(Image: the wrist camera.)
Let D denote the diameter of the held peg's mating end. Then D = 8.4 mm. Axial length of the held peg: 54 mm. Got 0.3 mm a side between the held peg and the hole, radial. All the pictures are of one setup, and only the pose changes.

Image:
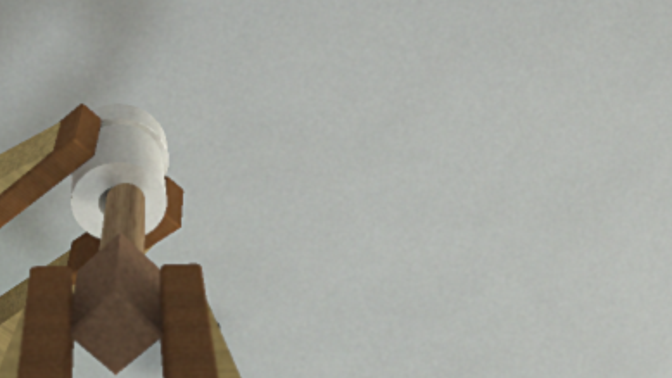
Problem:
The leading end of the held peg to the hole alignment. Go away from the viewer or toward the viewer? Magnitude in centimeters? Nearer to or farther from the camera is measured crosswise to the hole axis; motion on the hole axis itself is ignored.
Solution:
away, 0.26 cm
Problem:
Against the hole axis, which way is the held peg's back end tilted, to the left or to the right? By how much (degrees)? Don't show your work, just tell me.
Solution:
left, 2.6°
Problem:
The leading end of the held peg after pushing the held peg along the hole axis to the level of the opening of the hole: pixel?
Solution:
(125, 193)

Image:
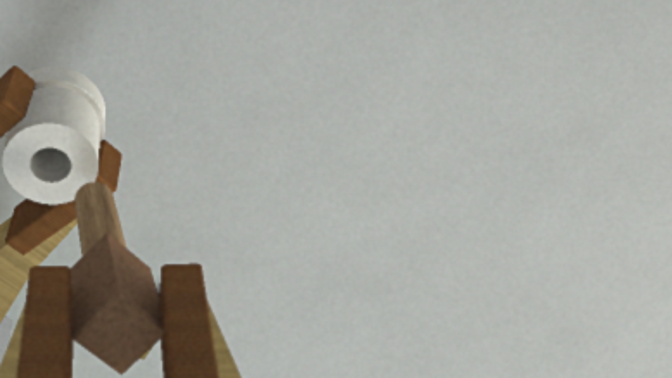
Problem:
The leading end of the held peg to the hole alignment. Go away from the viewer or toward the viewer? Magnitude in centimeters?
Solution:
toward, 0.26 cm
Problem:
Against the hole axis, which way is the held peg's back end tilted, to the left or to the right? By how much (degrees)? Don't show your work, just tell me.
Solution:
right, 4.1°
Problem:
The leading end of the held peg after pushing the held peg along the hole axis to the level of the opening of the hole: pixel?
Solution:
(94, 178)
